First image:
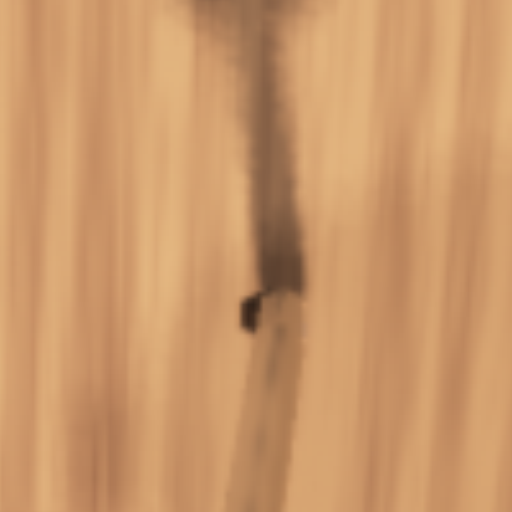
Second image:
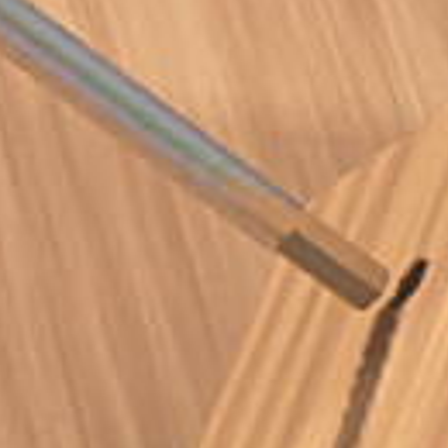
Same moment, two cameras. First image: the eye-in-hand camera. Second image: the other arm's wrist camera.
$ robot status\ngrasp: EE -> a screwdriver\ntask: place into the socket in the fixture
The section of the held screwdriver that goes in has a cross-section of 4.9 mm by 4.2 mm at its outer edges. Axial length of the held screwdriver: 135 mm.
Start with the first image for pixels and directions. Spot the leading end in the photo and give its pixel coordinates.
(283, 309)
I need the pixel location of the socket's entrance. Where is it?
(263, 315)
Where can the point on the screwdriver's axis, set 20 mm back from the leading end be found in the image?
(271, 390)
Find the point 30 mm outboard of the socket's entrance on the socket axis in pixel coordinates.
(263, 438)
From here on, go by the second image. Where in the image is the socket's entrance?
(408, 282)
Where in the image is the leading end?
(372, 291)
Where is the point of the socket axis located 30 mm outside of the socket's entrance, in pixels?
(121, 91)
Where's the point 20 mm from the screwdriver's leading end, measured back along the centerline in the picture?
(191, 158)
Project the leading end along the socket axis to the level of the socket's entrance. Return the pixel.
(390, 303)
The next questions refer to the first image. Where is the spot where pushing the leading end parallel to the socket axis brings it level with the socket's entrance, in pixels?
(283, 302)
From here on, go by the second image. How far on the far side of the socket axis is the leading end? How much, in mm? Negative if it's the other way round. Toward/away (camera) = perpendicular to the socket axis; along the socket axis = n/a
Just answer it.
+0.7
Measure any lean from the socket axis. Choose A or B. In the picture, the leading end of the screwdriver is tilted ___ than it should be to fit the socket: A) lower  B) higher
A
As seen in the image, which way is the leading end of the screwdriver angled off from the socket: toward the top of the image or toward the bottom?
bottom
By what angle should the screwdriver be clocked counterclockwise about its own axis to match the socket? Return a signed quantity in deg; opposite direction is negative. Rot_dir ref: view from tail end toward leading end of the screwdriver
-1
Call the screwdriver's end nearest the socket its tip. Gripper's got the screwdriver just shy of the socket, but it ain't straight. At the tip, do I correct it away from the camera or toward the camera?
Toward
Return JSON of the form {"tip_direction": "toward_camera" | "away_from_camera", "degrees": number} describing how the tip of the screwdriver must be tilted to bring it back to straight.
{"tip_direction": "toward_camera", "degrees": 2}
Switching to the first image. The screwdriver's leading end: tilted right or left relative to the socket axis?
Right
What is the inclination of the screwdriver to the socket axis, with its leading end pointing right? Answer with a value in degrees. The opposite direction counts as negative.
+3
